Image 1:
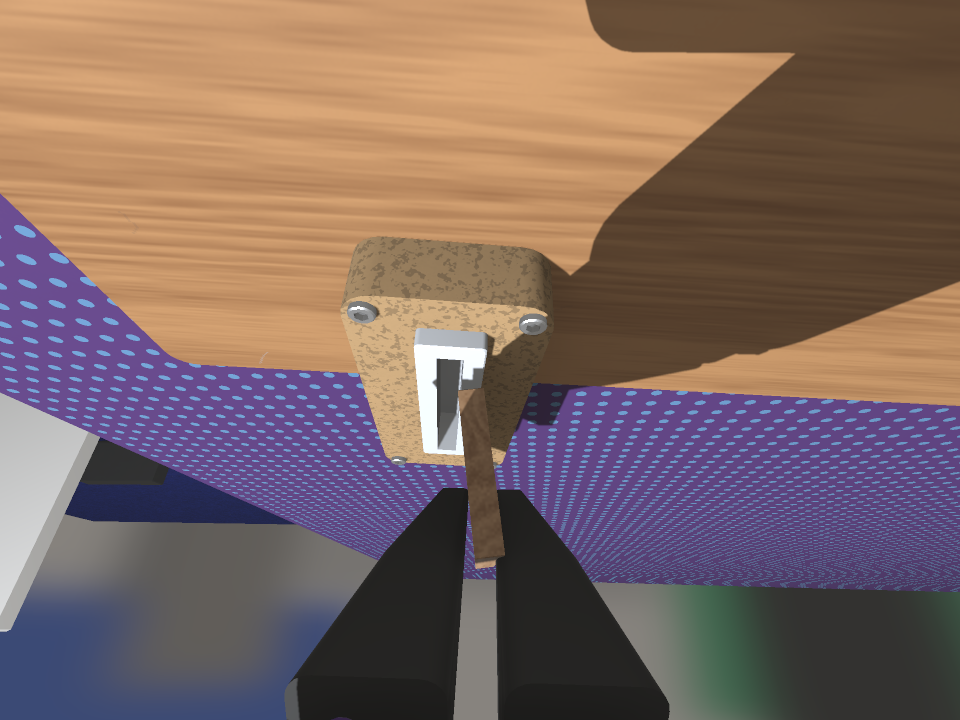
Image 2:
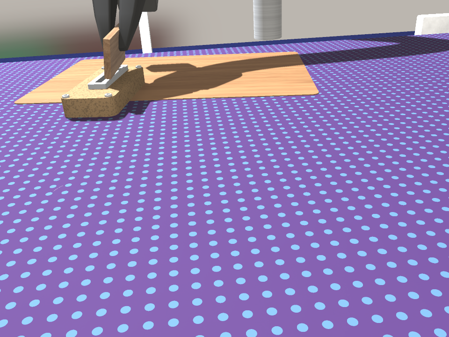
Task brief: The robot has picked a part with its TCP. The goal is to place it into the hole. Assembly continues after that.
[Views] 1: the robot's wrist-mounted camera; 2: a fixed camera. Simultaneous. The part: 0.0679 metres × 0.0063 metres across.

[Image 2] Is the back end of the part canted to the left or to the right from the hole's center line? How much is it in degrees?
Right, 7 degrees

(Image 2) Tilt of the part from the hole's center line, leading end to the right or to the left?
Left

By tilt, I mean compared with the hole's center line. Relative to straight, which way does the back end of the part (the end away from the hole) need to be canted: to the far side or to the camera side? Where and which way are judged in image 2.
Far side

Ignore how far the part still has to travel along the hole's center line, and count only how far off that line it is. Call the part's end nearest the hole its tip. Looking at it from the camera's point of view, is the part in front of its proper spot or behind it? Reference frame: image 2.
front

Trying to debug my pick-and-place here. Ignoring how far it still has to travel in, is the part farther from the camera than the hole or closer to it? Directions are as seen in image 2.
Closer

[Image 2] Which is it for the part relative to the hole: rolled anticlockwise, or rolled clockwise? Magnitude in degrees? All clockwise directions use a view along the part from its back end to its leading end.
Anticlockwise, 4 degrees
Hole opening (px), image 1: (448, 414)
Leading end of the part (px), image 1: (472, 430)
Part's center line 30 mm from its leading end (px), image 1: (483, 534)
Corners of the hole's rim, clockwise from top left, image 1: (436, 358), (464, 360), (455, 450), (437, 449)
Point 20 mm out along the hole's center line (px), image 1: (443, 477)
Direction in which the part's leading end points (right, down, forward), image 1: [-0.11, -0.89, 0.43]
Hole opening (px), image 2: (109, 73)
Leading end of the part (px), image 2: (115, 68)
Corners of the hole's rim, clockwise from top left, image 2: (94, 82), (115, 66), (121, 65), (101, 82)
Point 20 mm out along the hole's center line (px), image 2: (105, 53)
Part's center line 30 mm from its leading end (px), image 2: (114, 38)
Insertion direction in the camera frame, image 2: [0.05, 0.90, 0.44]
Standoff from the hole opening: 0.51 cm
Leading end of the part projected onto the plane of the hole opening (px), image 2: (116, 73)
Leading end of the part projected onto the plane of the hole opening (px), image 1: (472, 415)
